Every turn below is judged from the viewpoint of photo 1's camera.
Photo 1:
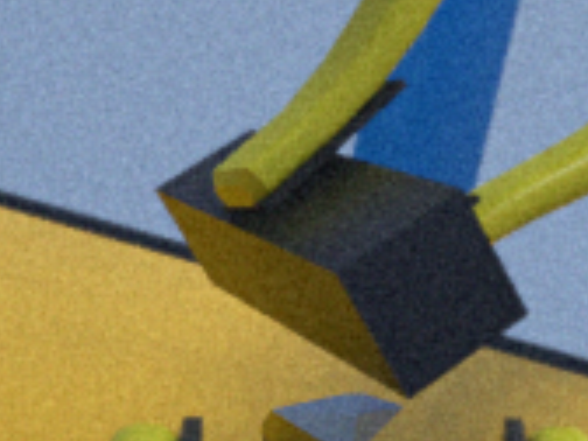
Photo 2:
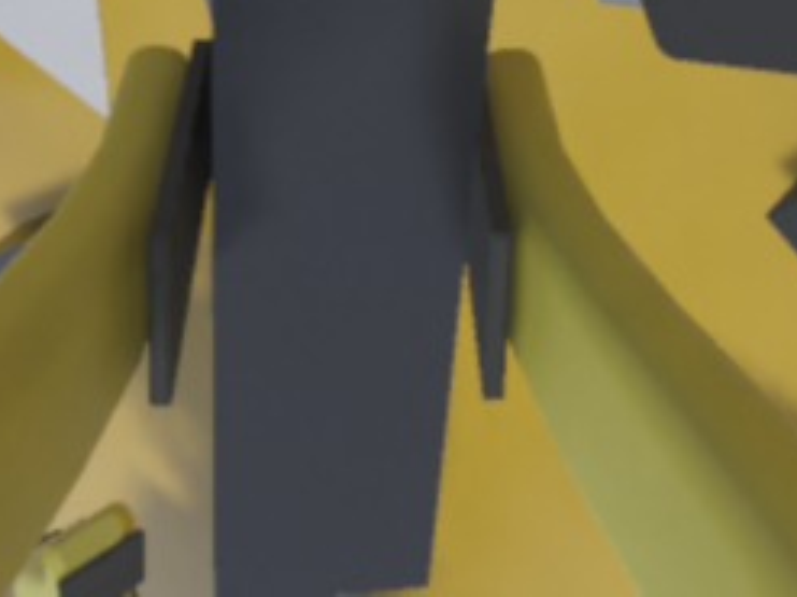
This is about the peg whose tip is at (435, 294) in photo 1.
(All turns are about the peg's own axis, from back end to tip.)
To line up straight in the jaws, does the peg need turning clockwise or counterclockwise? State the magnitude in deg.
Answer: counterclockwise, 5°
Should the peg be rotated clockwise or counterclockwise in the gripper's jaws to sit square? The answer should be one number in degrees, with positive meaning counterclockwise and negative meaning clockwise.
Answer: +5
